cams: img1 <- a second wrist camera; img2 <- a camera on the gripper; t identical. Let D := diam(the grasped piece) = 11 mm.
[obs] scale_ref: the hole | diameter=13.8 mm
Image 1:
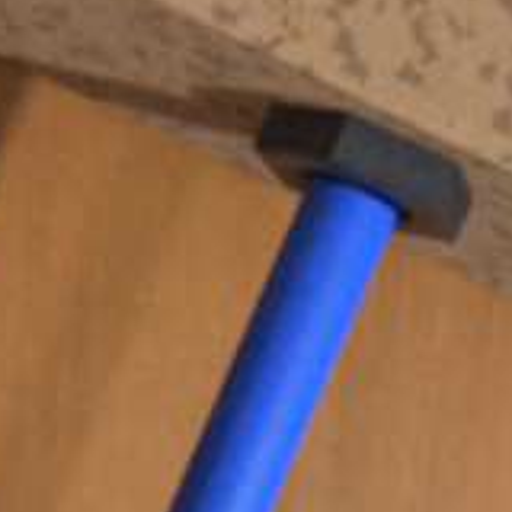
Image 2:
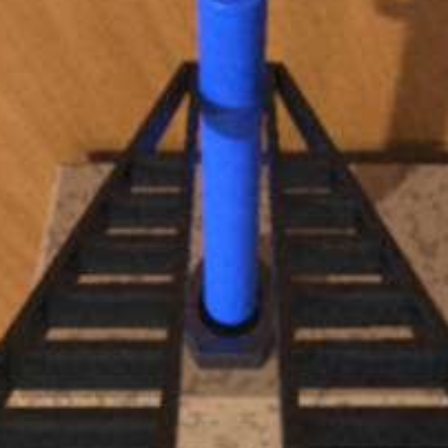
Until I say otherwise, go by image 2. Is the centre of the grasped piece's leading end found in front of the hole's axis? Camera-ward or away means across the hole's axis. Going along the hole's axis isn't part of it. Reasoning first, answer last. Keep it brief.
Image 2: tip at x=230, y=298, hole at x=231, y=303
Image 1: tip at x=351, y=199, hole at x=354, y=197
Let g be the gap along the axis, d the offset away from image 2's camera, and s the offset to the right in image 2
s ≈ 0.0 mm
In image 2 it looks 1.0 mm out along the axis: 0.48 g + 0.88 d = 1.0
In image 1 it looks 0.4 mm out along the axis: 0.98 g + 0.2 d - 0.05 s = 0.4
Solving: g = 0.2 mm, d = 1.0 mm
Final answer: No
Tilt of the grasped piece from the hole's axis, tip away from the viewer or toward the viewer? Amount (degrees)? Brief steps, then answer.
Tip at x=230, y=298
50 mm back along its center line: x=232, y=155
If it were straight, that would be at x=232, y=154
The difference has a component of 0.7 px toward the viewer
At about 4.49 px/mm, that's 0.7 / 4.49 = 0.2 mm
Its rear end leans asin(0.2 / 50) = 0° that way
Final answer: 0 degrees
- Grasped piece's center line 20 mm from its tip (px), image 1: x=283, y=359
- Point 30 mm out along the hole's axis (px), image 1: x=251, y=437
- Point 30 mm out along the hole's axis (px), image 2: x=231, y=223
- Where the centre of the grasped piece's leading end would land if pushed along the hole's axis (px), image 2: x=230, y=299
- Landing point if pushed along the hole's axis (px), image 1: x=352, y=198
